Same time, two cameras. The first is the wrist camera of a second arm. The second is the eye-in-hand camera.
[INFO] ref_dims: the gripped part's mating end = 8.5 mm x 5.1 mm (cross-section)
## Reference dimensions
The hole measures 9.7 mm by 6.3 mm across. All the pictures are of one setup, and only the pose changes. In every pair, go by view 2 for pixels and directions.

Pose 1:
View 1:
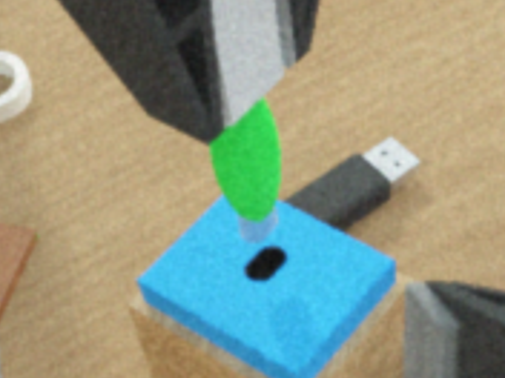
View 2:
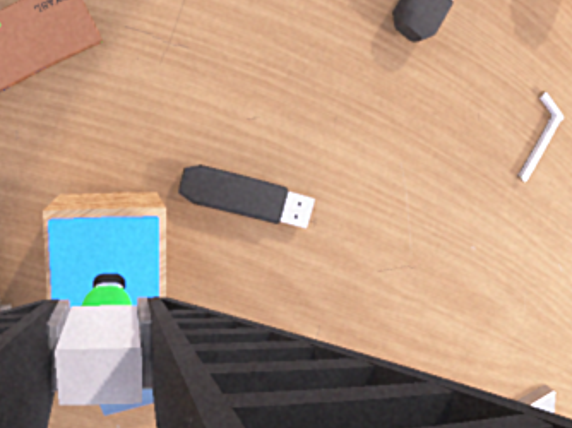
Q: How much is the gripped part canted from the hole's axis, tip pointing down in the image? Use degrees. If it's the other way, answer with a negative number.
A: 0
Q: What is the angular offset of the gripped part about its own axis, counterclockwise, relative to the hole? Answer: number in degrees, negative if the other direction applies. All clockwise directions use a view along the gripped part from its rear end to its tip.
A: 0
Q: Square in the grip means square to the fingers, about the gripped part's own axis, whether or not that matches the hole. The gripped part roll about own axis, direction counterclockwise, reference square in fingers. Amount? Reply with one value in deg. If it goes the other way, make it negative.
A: 0
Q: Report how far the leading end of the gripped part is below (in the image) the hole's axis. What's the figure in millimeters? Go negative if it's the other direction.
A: 0
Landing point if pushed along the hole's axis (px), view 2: [109, 284]

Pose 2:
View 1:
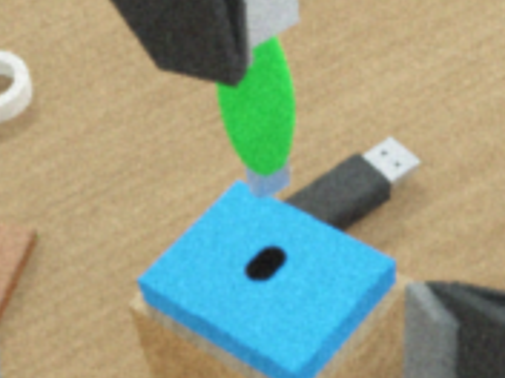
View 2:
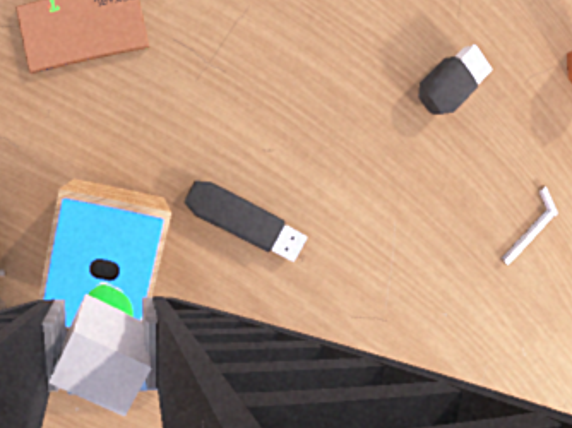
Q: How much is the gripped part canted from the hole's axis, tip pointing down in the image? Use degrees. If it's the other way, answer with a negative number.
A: 0
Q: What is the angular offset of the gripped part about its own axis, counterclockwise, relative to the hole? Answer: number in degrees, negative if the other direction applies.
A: -15
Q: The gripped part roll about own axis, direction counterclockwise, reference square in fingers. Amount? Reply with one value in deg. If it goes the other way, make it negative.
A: -28
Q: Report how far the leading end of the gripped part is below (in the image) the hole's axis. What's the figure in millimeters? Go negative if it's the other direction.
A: 3
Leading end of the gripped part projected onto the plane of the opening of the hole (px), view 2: [111, 278]

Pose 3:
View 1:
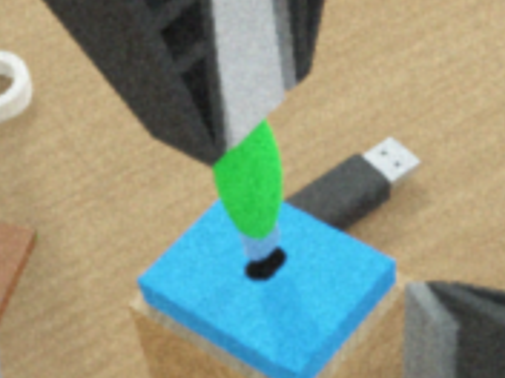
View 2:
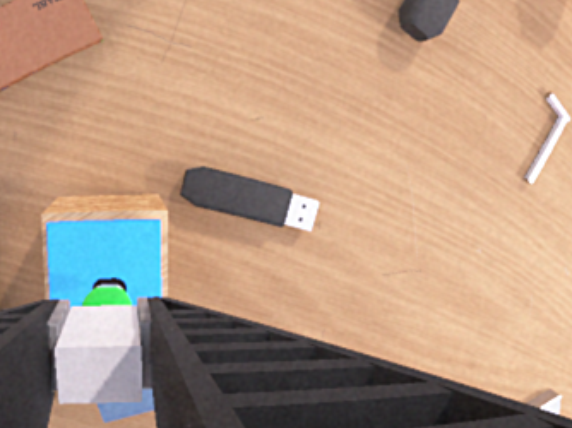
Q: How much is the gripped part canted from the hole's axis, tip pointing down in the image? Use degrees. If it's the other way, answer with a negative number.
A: 0
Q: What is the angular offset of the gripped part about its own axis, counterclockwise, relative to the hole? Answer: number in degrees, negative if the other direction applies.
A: 0
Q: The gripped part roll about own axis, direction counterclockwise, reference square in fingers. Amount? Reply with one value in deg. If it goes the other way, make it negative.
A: 0
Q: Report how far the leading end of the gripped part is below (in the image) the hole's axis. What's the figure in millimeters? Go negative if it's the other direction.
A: 0
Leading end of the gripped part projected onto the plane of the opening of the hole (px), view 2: [109, 289]

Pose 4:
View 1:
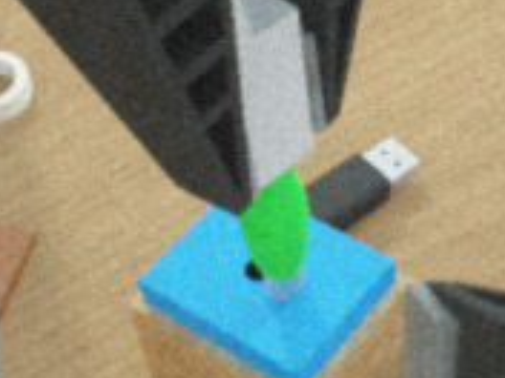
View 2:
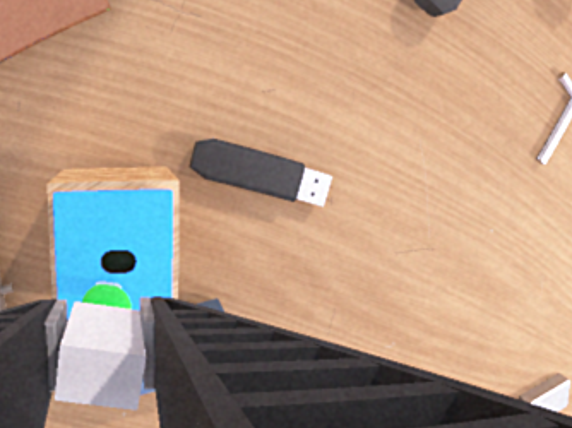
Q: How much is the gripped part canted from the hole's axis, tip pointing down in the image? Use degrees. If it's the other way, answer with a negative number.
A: 1
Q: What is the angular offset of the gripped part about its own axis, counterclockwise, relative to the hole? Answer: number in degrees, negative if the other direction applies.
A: -10
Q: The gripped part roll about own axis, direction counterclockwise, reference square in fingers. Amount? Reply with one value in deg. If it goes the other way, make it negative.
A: -10
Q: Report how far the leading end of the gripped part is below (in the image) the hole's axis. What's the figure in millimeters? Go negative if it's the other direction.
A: 8
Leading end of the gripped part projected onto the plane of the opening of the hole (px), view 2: [107, 289]

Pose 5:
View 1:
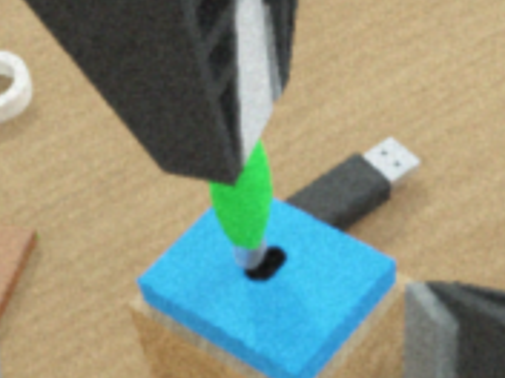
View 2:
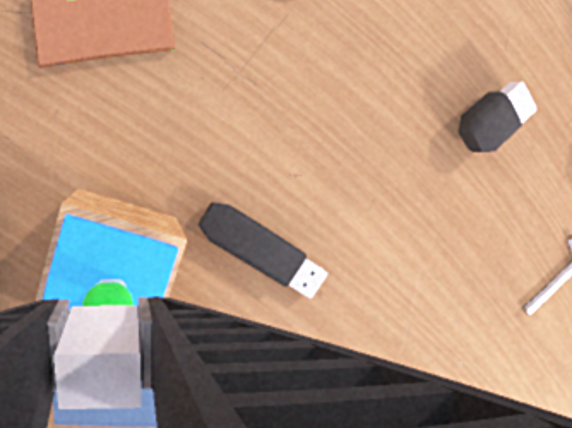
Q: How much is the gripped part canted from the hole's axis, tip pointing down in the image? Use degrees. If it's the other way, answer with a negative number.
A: -3
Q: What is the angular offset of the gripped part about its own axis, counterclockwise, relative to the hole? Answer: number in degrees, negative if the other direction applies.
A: 18
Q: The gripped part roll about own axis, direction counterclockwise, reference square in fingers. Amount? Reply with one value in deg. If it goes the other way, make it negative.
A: 0
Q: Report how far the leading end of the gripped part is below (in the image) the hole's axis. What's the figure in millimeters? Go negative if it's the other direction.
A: -4
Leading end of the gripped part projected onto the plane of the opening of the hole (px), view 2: [110, 287]

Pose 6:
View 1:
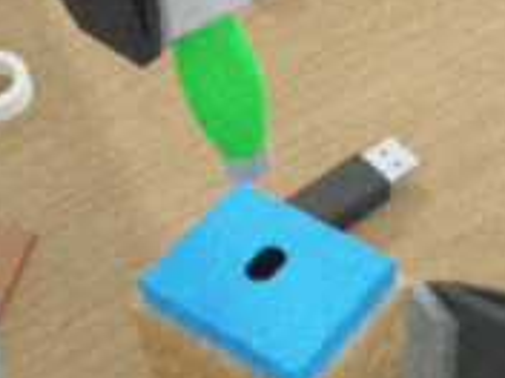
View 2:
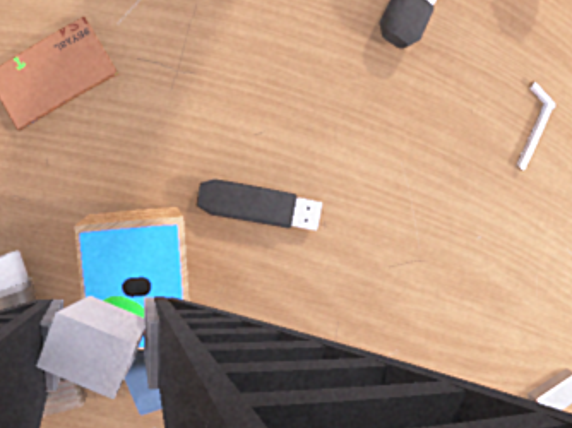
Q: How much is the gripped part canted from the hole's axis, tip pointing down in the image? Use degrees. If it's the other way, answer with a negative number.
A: 4
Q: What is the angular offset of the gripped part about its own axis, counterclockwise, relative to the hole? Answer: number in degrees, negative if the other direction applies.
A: -26
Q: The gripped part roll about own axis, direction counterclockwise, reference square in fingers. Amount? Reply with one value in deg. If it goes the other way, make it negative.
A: -23
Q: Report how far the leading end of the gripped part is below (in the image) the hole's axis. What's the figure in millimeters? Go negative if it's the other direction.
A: 2
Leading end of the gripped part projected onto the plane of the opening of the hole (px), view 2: [134, 292]
